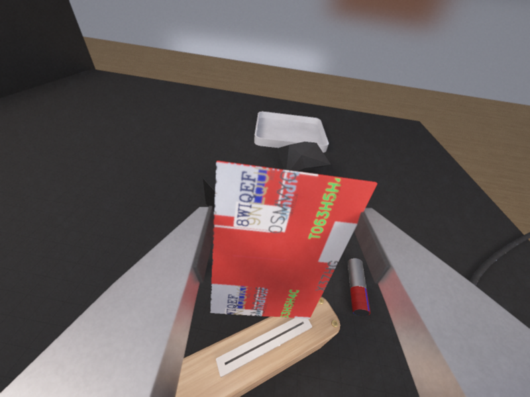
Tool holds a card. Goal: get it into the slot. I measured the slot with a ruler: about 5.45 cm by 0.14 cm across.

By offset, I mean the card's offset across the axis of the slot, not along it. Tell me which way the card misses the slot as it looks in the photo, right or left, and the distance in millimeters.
Left, 7 millimeters
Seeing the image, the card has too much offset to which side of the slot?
The left
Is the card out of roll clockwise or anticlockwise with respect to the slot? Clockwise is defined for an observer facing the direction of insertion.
Clockwise
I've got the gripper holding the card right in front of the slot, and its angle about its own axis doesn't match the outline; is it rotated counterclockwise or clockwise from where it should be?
It's rotated 25° clockwise from where it should be.
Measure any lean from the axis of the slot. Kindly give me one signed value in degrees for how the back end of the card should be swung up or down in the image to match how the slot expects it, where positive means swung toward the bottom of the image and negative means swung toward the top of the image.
+11°
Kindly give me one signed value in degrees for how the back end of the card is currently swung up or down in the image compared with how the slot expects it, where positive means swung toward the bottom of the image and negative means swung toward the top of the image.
-11°
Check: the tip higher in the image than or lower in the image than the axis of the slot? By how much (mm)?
Higher, 5 mm
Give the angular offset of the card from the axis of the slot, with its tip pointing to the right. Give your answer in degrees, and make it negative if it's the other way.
-3
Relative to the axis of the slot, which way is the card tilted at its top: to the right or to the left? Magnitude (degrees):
Right, 3°
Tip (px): (261, 315)
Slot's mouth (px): (267, 341)
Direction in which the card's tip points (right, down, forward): [-0.16, 0.83, 0.53]
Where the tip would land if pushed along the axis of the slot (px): (256, 332)
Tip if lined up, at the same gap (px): (273, 326)
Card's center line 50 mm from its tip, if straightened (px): (273, 269)
